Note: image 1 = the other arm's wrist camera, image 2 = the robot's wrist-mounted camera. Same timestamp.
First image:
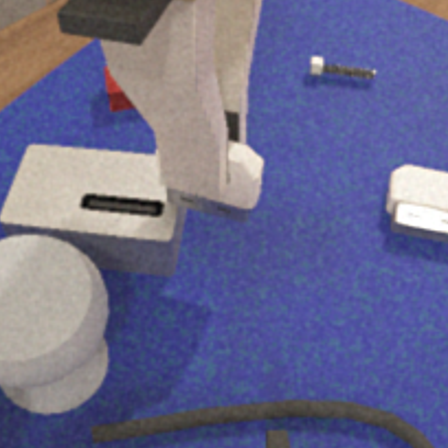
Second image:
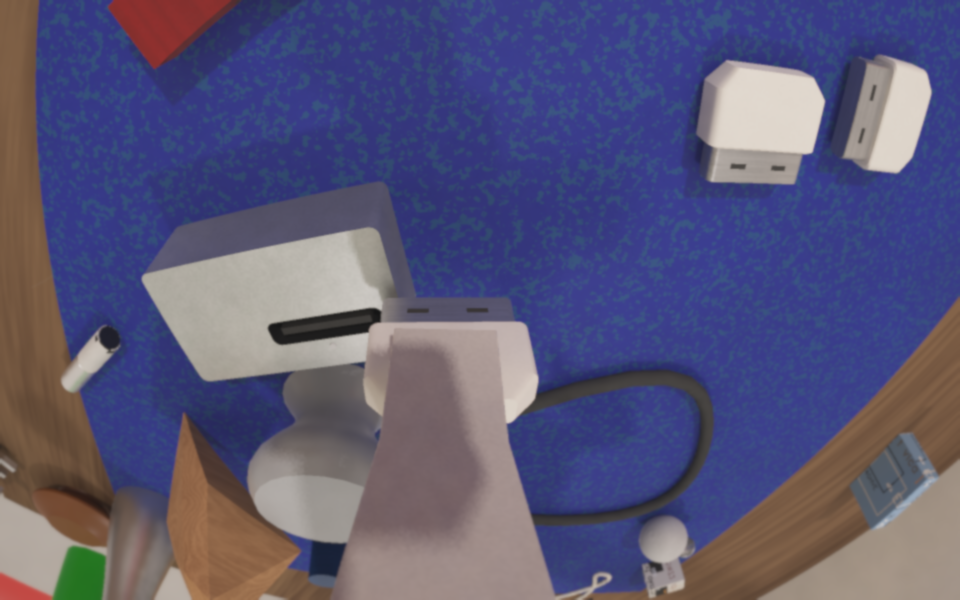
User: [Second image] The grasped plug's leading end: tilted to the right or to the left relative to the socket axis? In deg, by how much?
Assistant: 1° left
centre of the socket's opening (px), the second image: [325, 327]
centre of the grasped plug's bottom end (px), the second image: [446, 308]
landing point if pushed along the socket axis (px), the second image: [446, 302]

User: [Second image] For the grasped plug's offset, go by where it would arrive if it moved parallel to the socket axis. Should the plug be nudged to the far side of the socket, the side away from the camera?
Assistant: Yes

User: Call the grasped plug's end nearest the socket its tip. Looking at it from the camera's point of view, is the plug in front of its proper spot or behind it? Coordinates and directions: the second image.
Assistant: front
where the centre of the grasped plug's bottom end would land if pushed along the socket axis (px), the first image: [208, 209]
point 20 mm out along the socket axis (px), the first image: [116, 171]

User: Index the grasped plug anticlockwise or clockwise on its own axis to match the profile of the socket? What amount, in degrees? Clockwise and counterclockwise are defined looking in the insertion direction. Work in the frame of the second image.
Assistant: 11° anticlockwise
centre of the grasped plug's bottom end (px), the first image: [208, 205]
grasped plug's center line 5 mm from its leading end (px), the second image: [447, 321]
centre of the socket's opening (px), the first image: [121, 205]
